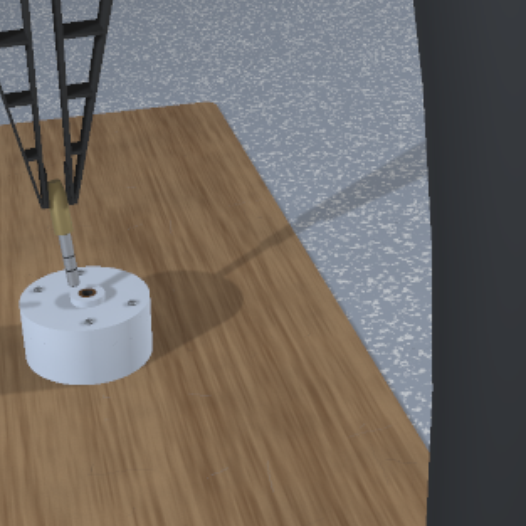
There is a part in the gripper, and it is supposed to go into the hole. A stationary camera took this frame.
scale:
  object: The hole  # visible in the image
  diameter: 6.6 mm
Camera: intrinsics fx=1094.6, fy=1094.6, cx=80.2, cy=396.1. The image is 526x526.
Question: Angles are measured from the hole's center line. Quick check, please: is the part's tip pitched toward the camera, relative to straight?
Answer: Yes

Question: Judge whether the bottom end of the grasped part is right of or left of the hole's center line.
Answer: Left

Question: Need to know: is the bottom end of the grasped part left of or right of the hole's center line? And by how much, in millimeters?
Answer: 6 mm left

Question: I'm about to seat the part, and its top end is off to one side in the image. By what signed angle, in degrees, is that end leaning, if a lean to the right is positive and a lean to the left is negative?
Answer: -5°

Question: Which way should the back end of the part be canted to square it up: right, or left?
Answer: It should be canted right.

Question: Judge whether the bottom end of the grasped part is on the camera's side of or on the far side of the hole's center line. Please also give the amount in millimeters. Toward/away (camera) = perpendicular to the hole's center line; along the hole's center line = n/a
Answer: 0 mm
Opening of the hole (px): (87,292)
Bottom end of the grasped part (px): (74,285)
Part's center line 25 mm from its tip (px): (65,241)
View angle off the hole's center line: 61°
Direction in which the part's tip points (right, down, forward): [0.18, 0.87, 0.45]
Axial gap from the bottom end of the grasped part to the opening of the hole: 5 mm
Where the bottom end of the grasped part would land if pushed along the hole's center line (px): (75,294)
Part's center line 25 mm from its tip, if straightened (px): (70,242)
